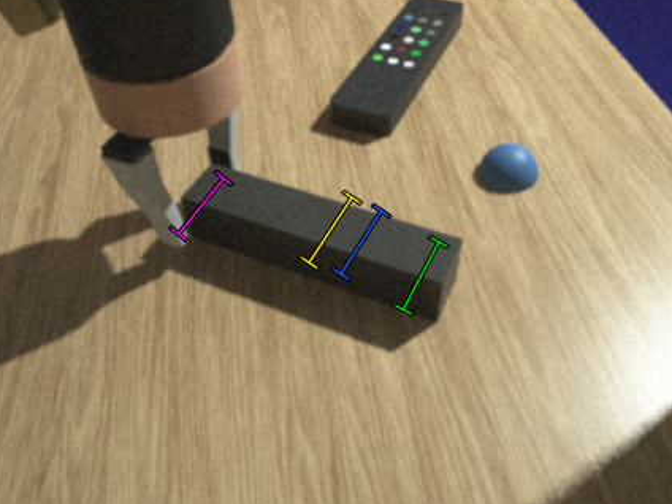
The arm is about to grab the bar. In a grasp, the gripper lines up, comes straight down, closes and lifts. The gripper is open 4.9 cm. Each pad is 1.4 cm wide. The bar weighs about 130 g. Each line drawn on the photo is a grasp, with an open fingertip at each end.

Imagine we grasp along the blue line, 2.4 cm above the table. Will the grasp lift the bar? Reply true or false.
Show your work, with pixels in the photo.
Open fingertips: [341, 273] and [381, 210]
Way in: clear.
The fingers overlap it by 0.7 cm from their tips.
Width at the pads: 3.1 cm
Once gripped, the pads press on it head-on.
Weight: about 130 g
Center of mass: [317, 238], 2.6 cm horizontally from the middle of where it's gripped
The pads can hold that.
Answer: true
